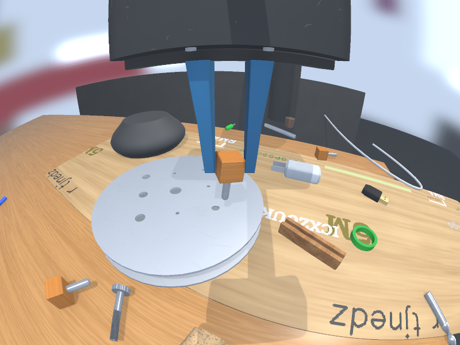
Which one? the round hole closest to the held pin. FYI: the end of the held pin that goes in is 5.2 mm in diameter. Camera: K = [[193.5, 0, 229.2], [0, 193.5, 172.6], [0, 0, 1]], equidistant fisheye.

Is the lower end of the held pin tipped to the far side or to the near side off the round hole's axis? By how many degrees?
1° to the far side

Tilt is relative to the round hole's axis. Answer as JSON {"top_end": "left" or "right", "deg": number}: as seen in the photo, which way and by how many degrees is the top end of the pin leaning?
{"top_end": "right", "deg": 5}

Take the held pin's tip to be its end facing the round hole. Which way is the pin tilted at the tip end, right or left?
Left
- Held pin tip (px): (224, 199)
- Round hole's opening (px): (215, 207)
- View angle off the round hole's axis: 48°
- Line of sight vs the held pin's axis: 51°
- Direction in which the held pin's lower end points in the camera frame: [-0.12, 0.84, 0.52]
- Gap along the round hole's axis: 1.1 cm
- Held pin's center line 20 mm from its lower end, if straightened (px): (225, 175)
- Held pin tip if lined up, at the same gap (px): (215, 196)
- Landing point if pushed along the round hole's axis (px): (224, 210)
